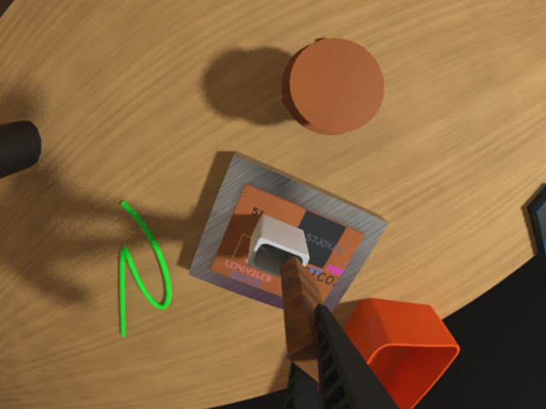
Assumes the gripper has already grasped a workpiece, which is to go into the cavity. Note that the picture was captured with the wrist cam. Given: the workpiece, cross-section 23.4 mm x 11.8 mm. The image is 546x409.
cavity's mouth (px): (278, 261)
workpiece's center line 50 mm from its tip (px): (308, 325)
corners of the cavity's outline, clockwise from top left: (261, 241), (305, 258), (293, 280), (250, 264)
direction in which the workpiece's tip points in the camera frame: [-0.01, -0.24, 0.97]
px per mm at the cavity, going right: 1.7
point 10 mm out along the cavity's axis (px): (278, 270)
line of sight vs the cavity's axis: 30 degrees
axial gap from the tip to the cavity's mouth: 5 mm
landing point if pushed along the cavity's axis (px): (297, 269)

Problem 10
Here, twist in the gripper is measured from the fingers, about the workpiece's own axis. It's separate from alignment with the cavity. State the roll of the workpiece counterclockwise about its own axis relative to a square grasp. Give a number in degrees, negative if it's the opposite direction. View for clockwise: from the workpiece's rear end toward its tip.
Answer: -27

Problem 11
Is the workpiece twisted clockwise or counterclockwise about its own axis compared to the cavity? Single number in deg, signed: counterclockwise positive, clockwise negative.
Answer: -27

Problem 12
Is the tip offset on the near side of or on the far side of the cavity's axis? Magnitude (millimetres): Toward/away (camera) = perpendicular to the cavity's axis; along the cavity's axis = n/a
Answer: far side, 7 mm

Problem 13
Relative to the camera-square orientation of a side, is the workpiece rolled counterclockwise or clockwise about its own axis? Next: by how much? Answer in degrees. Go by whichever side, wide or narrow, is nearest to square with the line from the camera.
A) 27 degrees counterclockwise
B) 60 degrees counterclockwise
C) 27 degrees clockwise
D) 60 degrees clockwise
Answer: A

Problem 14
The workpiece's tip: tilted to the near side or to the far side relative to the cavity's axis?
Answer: far side

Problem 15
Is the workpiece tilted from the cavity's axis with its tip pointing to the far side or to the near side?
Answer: far side
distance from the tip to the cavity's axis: 13 mm
